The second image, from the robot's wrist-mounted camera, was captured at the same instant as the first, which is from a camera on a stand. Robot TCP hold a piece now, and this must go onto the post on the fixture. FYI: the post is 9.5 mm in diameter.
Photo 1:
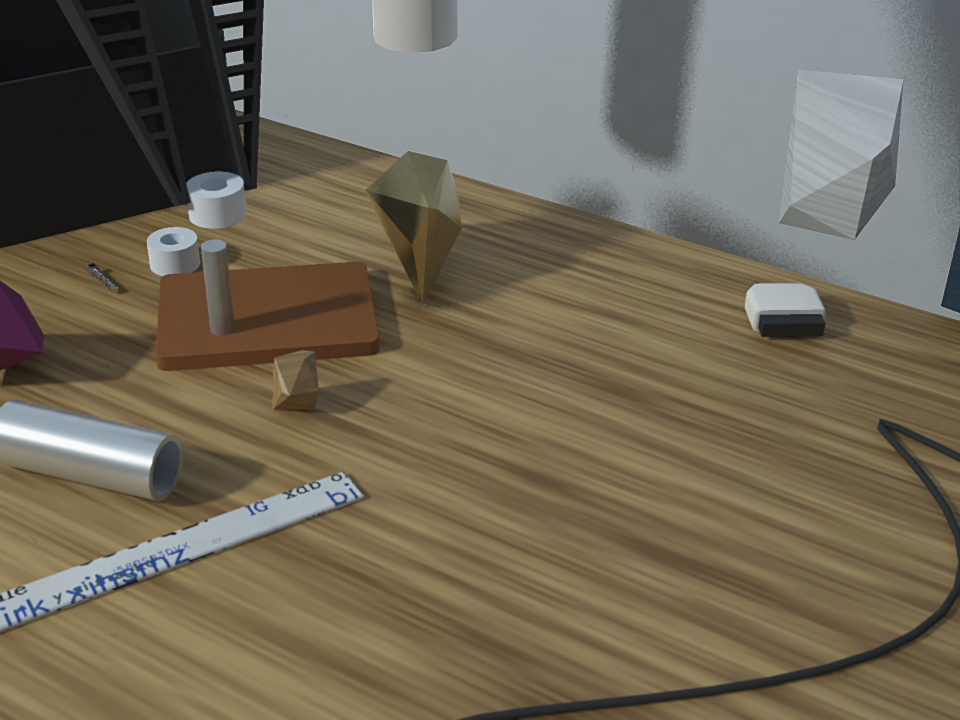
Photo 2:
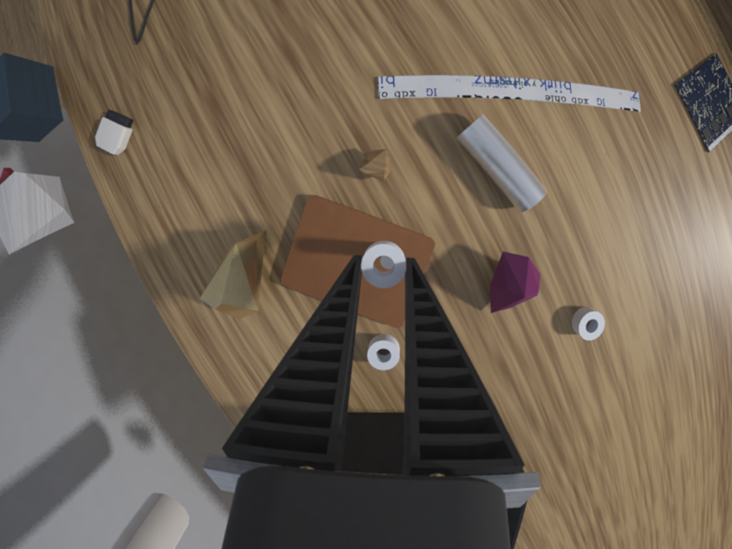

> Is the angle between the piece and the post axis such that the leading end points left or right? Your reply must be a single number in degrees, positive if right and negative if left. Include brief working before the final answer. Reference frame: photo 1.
Leading end at (218, 215)
10 mm back along its center line: (215, 191)
If it were straight, that would be at (215, 191)
The difference has a component of 0.4 px left
At about 2.74 px/mm, that's 0.4 / 2.74 = 0.1 mm
Its tail end leans asin(0.1 / 10) = 1° that way, so its leading end points right
Final answer: 1

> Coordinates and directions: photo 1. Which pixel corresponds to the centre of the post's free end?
(213, 245)

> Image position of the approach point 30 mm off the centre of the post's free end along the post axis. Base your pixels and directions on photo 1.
(205, 174)

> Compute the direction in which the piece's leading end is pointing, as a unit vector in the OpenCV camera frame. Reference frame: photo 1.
[0.00, 0.82, 0.57]

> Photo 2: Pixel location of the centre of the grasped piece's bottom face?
(383, 261)

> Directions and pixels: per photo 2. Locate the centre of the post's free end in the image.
(389, 260)

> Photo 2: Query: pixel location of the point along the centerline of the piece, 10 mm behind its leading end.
(383, 265)

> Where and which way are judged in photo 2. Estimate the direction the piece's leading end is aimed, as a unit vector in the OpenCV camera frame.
[0.05, -0.20, 0.98]

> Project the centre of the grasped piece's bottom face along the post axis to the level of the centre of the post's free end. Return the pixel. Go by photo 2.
(384, 257)

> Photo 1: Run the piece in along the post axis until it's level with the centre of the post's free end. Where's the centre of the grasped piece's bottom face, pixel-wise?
(221, 245)

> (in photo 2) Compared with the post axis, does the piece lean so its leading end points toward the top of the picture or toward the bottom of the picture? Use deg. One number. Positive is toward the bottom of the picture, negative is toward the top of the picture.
0
